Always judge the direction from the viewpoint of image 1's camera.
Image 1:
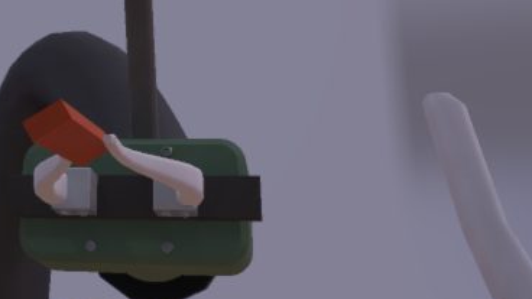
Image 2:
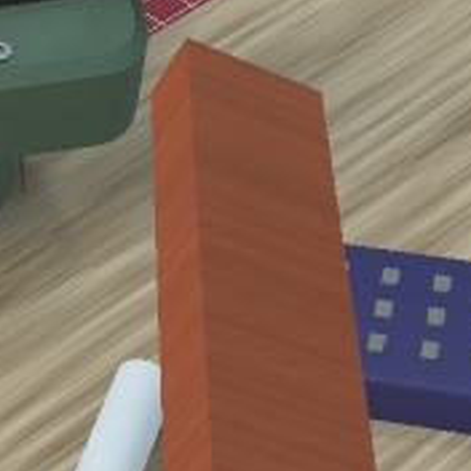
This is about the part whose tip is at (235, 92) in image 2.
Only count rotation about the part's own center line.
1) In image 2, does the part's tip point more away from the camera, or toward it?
away

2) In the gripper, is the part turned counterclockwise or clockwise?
counterclockwise
